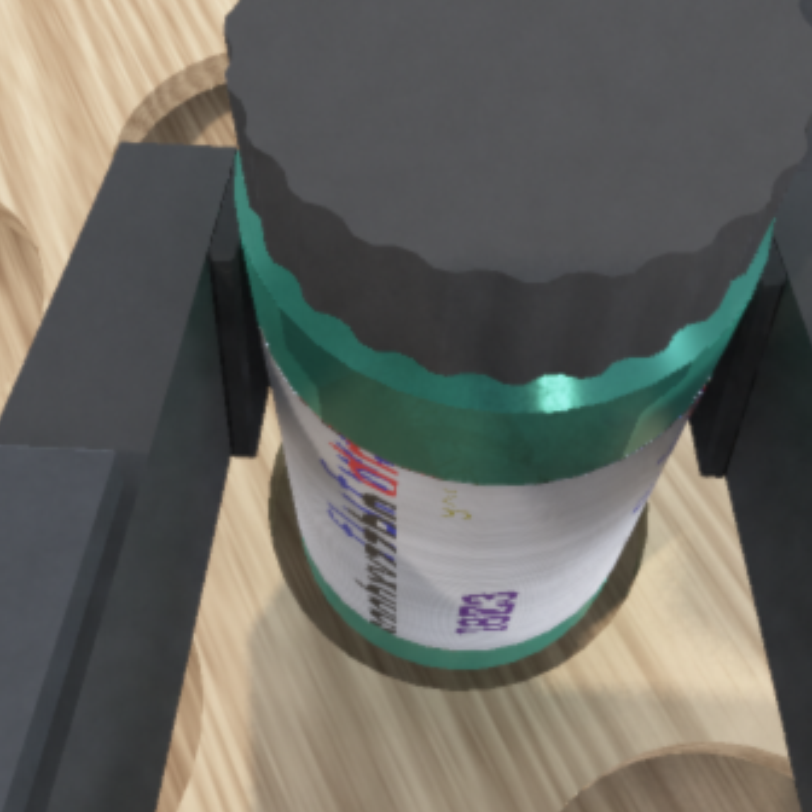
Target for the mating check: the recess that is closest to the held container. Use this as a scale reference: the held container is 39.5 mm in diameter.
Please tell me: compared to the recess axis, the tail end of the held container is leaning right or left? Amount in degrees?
0.2° right
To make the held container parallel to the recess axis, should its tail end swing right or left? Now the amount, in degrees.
0.2° left
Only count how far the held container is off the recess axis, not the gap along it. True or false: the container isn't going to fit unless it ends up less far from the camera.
False
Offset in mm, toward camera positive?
3 mm
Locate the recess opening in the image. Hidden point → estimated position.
(458, 494)
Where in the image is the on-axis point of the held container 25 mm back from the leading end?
(469, 427)
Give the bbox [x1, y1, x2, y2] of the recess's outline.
[268, 330, 647, 690]
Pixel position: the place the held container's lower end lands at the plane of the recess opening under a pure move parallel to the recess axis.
(458, 513)
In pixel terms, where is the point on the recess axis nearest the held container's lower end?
(458, 493)
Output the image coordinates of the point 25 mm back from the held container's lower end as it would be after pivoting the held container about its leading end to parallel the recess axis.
(469, 427)
